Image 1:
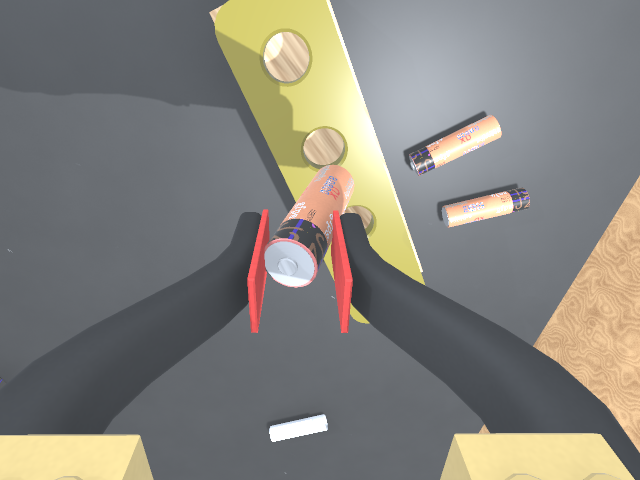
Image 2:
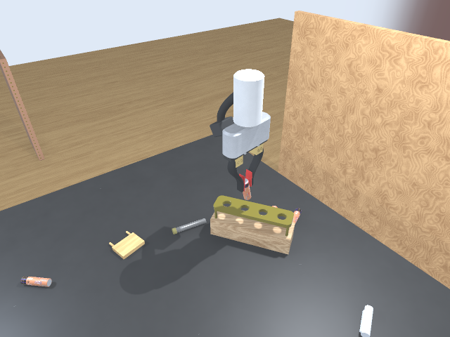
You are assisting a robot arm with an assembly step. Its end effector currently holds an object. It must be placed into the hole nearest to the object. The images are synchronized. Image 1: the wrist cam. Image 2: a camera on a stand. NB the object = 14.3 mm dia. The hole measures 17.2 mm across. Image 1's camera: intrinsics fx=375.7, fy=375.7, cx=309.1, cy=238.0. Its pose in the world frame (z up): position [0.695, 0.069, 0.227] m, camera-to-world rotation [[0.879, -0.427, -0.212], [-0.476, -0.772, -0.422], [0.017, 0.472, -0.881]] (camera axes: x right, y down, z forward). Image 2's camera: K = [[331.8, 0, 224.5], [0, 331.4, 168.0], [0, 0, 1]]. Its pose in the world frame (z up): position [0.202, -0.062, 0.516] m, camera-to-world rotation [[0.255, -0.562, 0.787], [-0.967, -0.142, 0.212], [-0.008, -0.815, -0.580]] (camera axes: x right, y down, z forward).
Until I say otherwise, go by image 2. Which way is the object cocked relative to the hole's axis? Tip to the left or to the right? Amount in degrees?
8 degrees right
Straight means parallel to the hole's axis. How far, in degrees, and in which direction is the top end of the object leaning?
8° to the left
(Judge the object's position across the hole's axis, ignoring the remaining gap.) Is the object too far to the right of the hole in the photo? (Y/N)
Y
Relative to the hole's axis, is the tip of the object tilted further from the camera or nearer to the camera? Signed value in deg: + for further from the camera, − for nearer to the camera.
16
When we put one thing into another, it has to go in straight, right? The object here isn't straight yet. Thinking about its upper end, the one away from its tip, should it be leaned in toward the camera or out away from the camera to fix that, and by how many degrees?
Out away from the camera, 16 degrees.
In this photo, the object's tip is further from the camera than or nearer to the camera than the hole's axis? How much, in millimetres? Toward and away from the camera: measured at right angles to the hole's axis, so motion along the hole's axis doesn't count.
1.0 mm nearer
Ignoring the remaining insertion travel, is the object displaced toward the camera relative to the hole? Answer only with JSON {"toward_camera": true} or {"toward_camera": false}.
{"toward_camera": true}
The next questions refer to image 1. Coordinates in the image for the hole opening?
[324, 150]
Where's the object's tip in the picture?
[334, 183]
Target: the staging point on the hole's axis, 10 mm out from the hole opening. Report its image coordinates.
[325, 157]
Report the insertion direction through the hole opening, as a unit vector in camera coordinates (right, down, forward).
[-0.02, -0.47, 0.88]
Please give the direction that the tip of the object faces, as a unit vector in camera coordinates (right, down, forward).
[0.27, -0.51, 0.82]
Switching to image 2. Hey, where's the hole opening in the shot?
[244, 207]
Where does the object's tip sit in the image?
[247, 197]
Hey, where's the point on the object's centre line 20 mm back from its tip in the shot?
[246, 190]
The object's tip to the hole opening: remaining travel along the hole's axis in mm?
28.4 mm
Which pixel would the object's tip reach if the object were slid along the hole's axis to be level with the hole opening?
[247, 208]
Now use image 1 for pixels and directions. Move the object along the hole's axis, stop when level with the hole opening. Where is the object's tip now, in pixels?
[329, 160]
